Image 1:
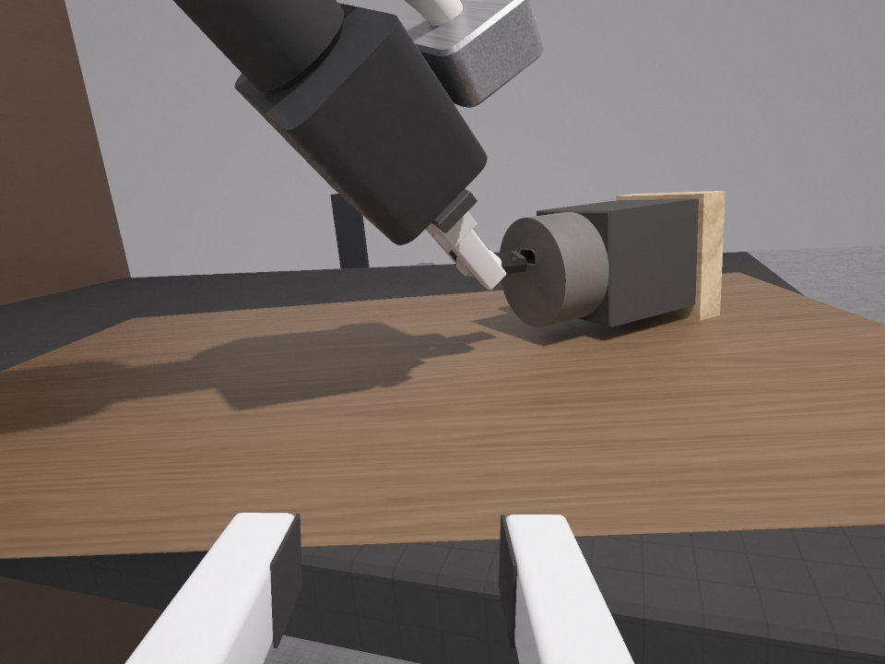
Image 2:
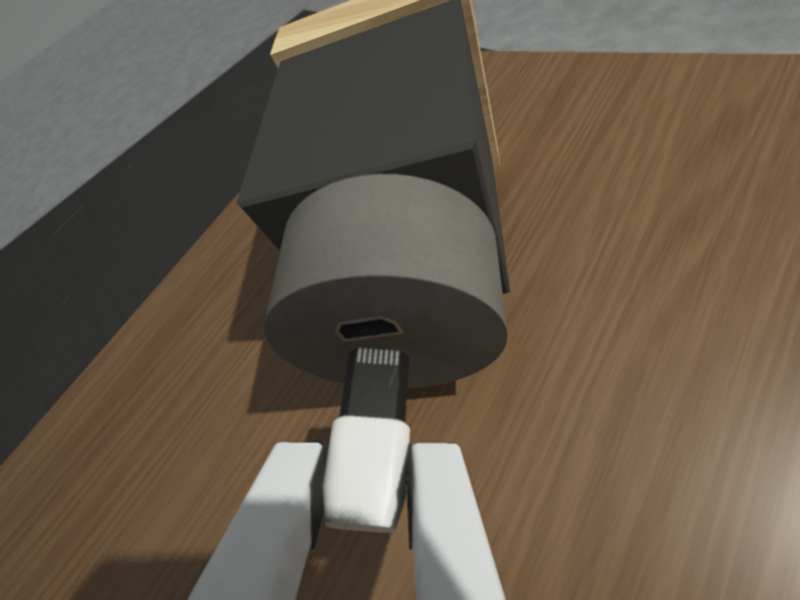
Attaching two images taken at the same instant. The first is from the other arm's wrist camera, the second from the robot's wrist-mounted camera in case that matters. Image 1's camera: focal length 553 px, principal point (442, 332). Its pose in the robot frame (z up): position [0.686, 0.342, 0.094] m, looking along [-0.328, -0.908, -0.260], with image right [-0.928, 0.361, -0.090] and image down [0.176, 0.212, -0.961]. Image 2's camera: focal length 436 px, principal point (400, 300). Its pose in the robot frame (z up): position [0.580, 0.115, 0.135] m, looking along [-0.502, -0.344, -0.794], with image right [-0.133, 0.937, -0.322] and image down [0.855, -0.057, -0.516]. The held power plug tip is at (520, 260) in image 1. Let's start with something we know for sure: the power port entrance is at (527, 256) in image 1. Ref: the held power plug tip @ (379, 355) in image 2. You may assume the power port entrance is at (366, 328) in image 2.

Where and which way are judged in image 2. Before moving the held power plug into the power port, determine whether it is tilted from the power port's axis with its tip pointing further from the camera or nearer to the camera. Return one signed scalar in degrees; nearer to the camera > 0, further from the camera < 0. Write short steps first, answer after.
If it were straight, the held power plug would be seen about 65° from end-on
It's seen about 62° from end-on
Its tail end leans 65 - 62 = 3° nearer to the camera, so its tip points further from the camera
Answer: -3
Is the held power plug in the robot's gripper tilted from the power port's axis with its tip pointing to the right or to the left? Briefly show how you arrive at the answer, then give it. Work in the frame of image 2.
Tip at (379, 355)
30 mm back along its center line: (364, 492)
If it were straight, that would be at (371, 494)
The difference has a component of 7.8 px to the left
At about 5.15 px/mm, that's 7.8 / 5.15 = 1.5 mm
Its tail end leans asin(1.5 / 30) = 3° that way, so its tip points to the right
Answer: right
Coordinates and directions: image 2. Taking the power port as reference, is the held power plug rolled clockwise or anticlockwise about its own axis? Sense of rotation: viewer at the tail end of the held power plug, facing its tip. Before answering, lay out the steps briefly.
Across its tip, its midline runs from (349, 353) to (409, 357)
Matched to the power port, that would run from (351, 358) to (408, 352)
So it's rolled about 20° clockwise
Answer: clockwise
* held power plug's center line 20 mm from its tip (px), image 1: (488, 263)
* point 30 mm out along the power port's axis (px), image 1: (481, 264)
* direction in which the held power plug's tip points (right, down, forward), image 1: [0.90, -0.13, 0.43]
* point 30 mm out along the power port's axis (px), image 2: (357, 457)
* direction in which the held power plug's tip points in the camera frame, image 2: [0.07, -0.81, 0.58]
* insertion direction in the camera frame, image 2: [0.02, -0.84, 0.54]
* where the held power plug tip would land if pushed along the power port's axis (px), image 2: (380, 328)
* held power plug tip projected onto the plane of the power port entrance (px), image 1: (530, 258)
